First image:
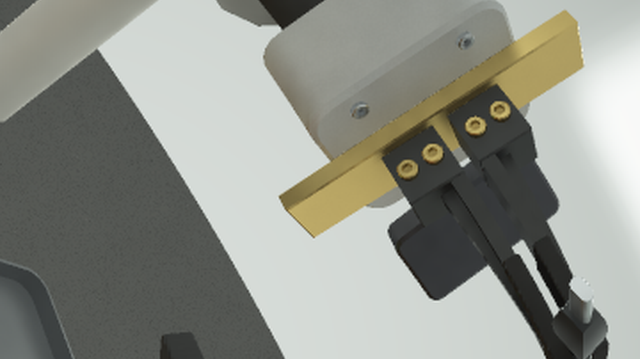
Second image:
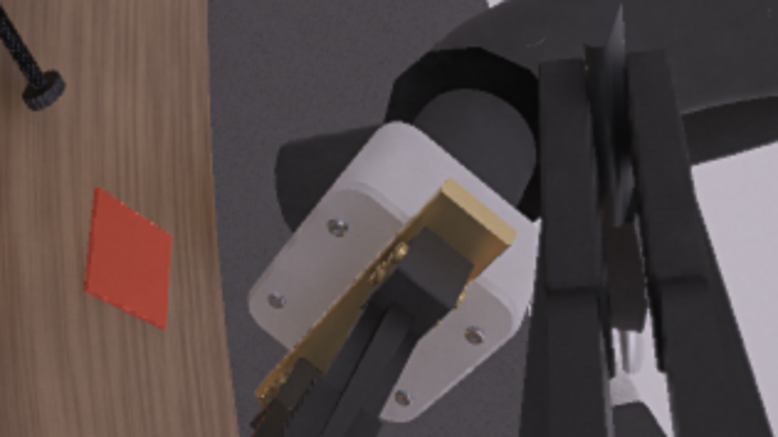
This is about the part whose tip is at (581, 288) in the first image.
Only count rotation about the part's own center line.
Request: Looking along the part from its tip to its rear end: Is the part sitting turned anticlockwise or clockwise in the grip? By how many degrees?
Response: anticlockwise, 17°

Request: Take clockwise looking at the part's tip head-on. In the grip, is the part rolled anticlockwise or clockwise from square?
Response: anticlockwise

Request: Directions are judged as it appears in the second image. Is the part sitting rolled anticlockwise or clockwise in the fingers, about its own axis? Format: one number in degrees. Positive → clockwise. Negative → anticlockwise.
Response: 17

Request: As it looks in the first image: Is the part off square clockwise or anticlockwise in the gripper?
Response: anticlockwise

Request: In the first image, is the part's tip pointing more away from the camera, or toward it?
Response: toward
